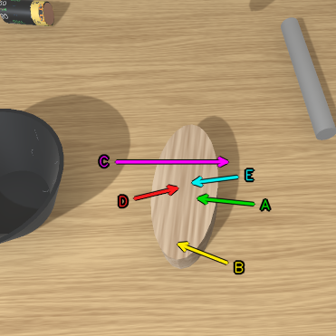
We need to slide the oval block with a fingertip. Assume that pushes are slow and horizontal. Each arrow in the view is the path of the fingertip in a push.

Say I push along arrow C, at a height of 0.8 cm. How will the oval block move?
It slides, and turns clockwise by about 45° (seen from above).
